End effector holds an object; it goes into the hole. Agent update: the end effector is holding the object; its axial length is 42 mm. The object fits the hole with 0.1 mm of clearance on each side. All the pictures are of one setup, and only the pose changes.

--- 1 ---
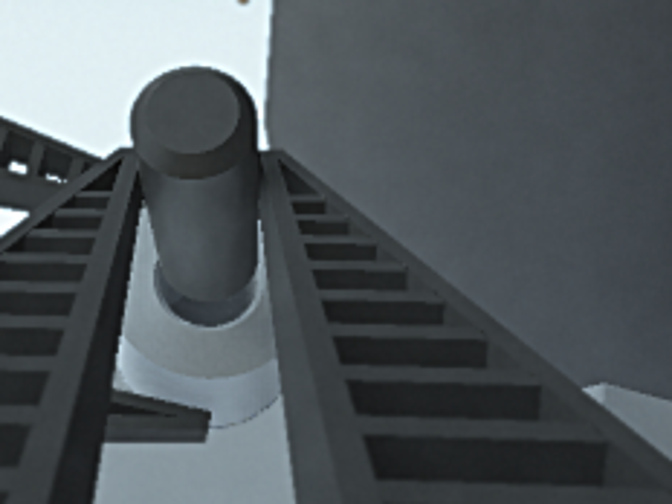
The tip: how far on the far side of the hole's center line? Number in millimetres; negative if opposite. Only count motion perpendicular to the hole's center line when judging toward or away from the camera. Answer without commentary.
0

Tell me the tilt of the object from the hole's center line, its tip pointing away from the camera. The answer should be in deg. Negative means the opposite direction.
+5
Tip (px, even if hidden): (209, 258)

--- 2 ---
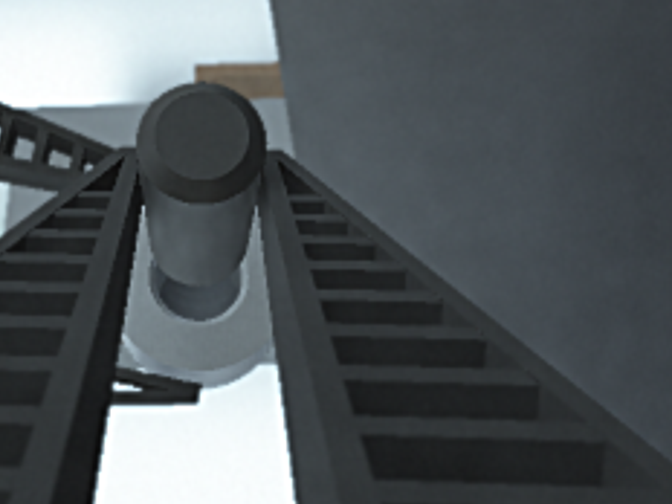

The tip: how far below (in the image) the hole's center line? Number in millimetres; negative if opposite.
0

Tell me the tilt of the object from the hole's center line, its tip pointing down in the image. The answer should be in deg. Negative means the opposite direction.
0
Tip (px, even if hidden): (198, 240)

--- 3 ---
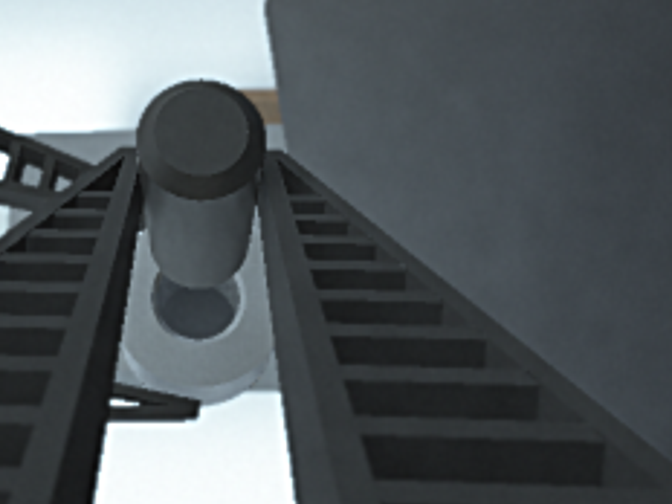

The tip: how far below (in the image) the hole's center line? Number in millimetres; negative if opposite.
0

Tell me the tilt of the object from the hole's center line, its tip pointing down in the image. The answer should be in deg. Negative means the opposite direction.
0
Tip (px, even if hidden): (199, 243)

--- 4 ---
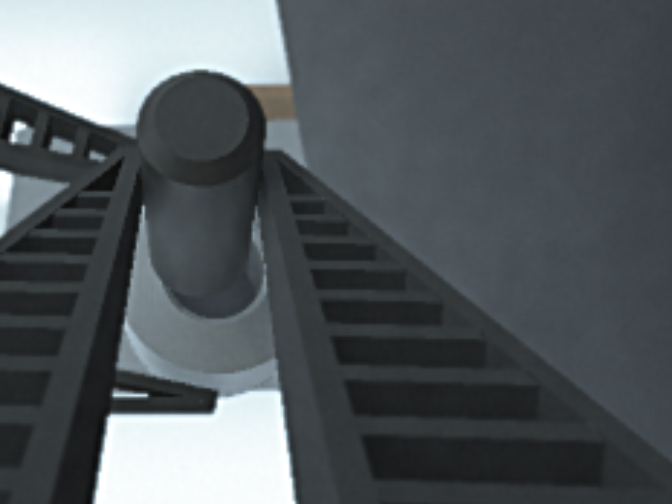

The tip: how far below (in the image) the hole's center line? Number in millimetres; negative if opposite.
-1

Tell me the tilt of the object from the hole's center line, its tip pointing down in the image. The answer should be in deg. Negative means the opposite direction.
+4
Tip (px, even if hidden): (199, 253)

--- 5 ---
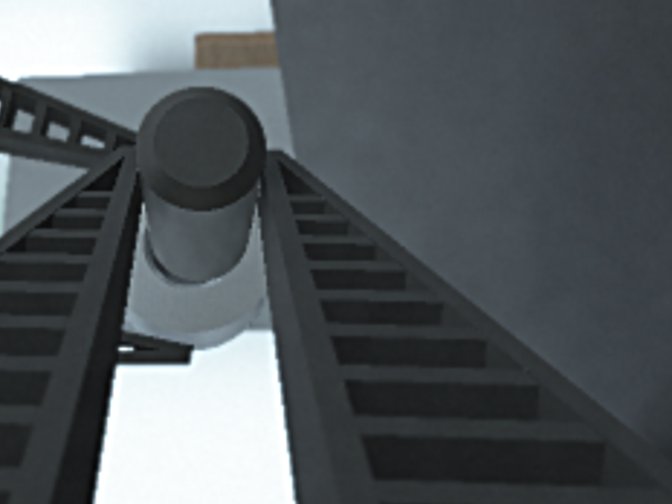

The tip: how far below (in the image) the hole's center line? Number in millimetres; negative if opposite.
+5

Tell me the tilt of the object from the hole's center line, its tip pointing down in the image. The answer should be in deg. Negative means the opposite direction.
0
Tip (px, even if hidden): (199, 235)

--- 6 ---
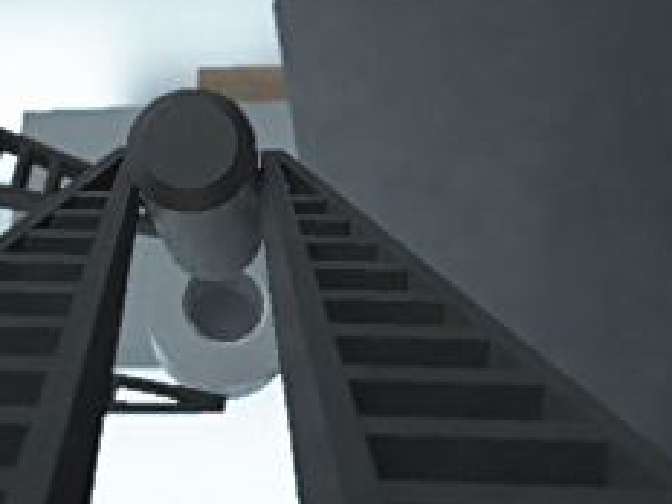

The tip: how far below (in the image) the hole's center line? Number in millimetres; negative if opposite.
0

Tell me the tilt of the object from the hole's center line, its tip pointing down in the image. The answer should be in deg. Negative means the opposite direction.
-2
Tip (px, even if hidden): (214, 234)

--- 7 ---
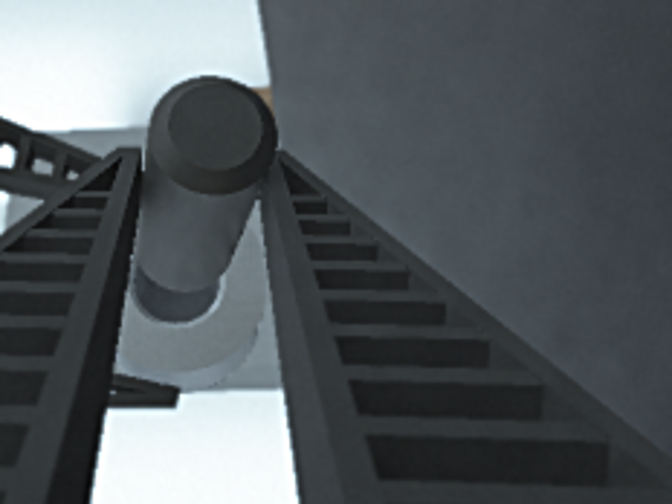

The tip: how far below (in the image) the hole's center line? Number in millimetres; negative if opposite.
+2

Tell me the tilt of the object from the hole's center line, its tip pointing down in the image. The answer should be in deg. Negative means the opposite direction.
+2
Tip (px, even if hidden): (182, 247)

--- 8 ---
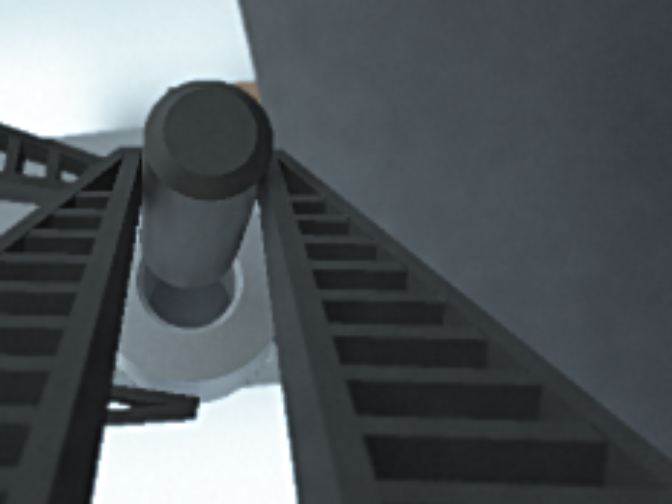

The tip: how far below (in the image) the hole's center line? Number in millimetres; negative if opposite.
-2

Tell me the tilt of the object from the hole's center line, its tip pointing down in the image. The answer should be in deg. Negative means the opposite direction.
0
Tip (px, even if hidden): (188, 243)
